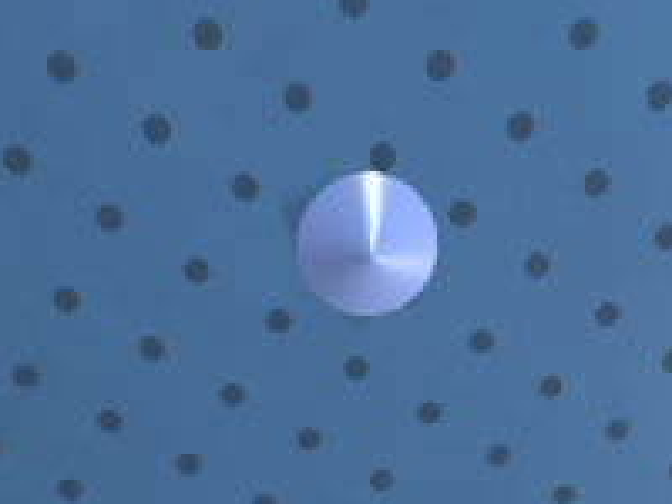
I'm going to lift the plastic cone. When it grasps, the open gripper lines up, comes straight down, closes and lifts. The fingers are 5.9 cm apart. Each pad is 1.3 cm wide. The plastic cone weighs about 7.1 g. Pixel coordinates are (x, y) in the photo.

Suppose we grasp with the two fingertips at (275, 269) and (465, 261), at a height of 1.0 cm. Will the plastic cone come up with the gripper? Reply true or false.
false
